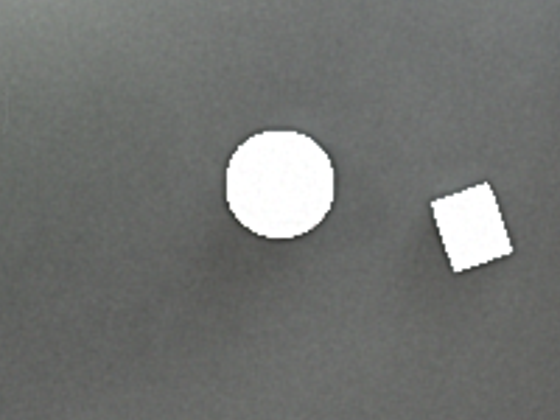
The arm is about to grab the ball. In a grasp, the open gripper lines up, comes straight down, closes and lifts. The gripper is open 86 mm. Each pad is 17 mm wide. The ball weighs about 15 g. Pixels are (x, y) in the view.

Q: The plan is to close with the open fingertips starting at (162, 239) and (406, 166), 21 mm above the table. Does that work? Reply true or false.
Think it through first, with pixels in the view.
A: Way in: clear.
The fingers overlap it by 15 mm from their tips.
Width at the pads: 34 mm
Once gripped, the pads press on it about 10° from head-on.
Weight: about 15 g
Center of mass: (280, 184), 6 mm horizontally from the middle of where it's gripped
The pads can hold that.
Answer: true
